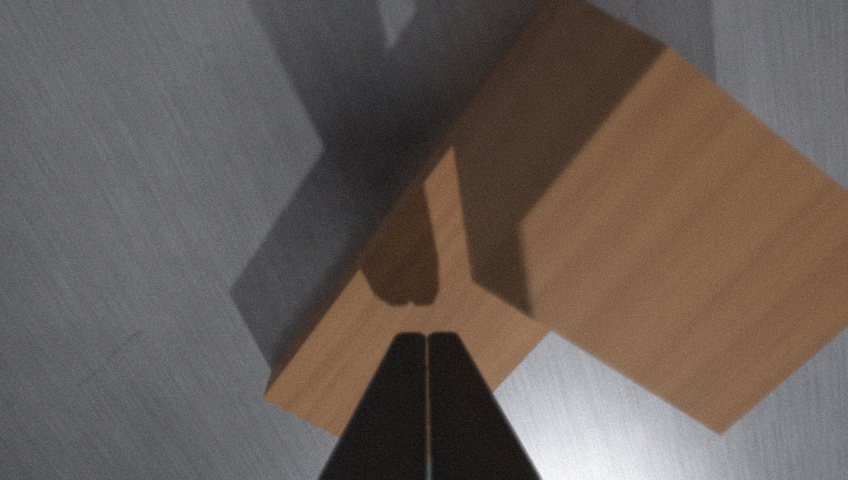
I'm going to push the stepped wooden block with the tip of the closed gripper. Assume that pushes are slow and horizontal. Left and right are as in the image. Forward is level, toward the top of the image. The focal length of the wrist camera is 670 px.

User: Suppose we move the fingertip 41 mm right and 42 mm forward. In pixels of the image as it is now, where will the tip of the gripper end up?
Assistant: (642, 166)

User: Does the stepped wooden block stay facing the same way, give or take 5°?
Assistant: No.
